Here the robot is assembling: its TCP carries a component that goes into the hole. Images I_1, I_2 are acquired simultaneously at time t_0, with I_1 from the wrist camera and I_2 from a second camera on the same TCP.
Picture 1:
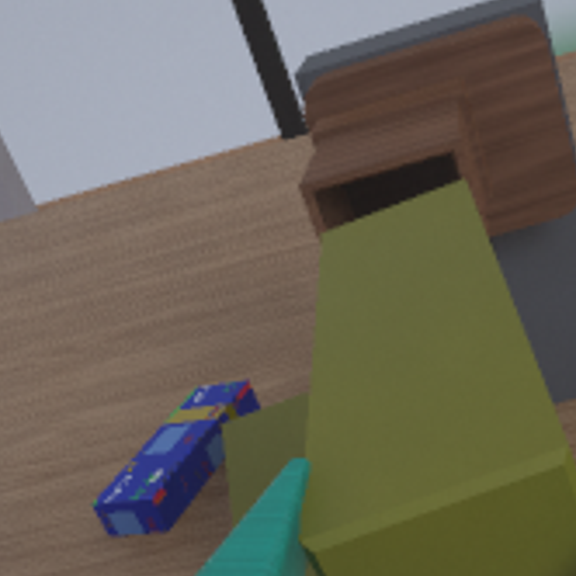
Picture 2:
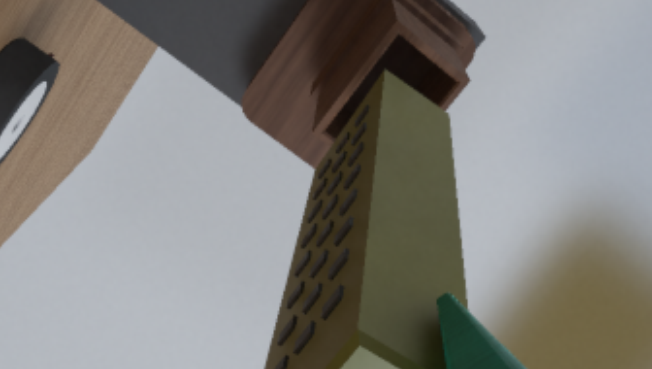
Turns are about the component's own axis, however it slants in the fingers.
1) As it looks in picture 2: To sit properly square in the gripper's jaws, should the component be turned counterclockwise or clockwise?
clockwise
